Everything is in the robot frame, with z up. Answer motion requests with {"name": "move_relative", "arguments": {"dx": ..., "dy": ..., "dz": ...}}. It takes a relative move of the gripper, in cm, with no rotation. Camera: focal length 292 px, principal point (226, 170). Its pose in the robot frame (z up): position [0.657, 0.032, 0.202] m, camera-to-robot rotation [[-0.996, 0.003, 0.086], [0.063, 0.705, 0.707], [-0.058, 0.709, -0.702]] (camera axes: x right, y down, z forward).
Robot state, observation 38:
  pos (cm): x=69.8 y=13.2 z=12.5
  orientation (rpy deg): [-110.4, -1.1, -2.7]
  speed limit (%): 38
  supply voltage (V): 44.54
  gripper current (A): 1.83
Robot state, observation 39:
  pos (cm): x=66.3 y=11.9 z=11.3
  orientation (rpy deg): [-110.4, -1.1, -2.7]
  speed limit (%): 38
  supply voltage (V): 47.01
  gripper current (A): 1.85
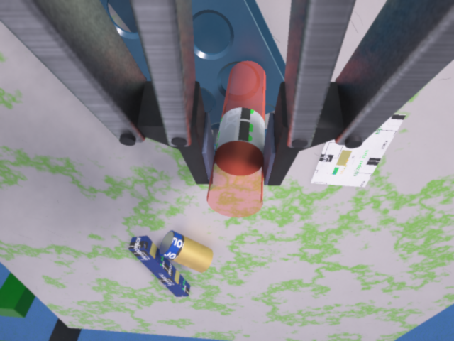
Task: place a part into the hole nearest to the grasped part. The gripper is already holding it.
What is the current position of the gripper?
x=66.3 y=11.9 z=11.3

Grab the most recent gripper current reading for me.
1.85 A
